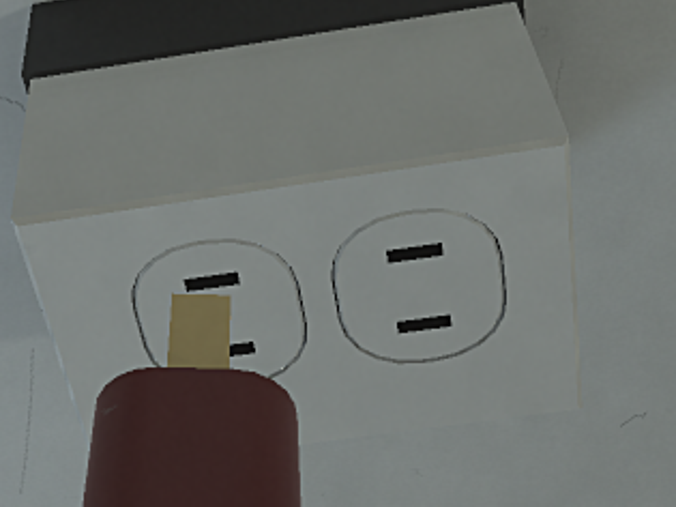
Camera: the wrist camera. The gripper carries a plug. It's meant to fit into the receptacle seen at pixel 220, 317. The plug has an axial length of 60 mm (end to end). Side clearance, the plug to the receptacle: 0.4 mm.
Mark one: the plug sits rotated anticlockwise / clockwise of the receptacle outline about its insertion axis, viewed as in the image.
clockwise
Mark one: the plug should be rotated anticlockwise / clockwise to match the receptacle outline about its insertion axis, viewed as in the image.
anticlockwise
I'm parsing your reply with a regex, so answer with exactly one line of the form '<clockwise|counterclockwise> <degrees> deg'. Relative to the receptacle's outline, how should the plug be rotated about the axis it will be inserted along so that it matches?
counterclockwise 10.1 deg
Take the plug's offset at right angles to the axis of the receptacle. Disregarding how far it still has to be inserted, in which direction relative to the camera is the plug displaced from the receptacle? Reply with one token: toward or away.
toward
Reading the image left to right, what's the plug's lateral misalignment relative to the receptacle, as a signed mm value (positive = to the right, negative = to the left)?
-2.4 mm
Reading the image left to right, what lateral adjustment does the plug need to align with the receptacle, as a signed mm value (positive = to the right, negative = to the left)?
+2.4 mm
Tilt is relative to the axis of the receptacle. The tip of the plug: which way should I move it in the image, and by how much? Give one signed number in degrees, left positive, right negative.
2.8°
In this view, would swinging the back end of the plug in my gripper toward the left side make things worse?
Yes
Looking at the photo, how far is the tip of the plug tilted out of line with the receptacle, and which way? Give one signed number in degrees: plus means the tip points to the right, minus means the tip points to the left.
2.8°
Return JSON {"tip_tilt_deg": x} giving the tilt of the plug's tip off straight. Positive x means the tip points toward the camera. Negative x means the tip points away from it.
{"tip_tilt_deg": -3.6}
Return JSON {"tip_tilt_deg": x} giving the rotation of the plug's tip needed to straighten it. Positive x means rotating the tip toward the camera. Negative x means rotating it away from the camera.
{"tip_tilt_deg": 3.6}
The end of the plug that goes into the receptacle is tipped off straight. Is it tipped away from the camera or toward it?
away
